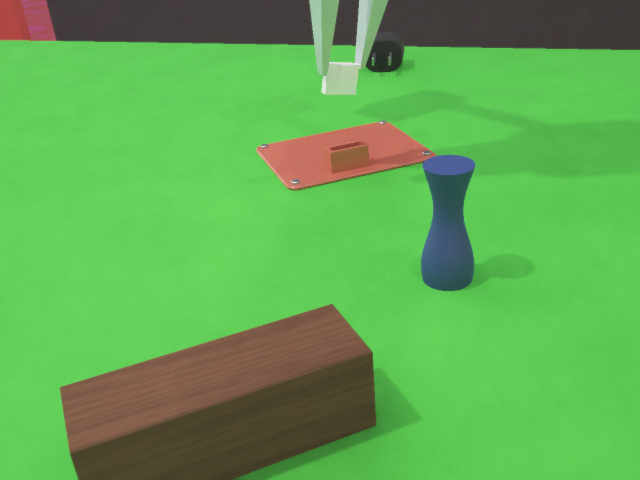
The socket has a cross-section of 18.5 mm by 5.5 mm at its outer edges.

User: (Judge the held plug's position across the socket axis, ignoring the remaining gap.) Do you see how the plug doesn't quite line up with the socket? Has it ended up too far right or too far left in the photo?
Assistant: It's ended up too far left.

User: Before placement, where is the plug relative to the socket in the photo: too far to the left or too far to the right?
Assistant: It's too far to the left.

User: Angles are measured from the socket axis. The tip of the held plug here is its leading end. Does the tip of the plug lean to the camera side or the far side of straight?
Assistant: It leans to the camera side, by 5°.

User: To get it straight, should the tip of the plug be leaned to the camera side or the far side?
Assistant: Lean it 5° to the far side.

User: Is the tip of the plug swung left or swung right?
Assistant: It's swung left.

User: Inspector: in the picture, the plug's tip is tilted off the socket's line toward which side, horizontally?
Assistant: Left
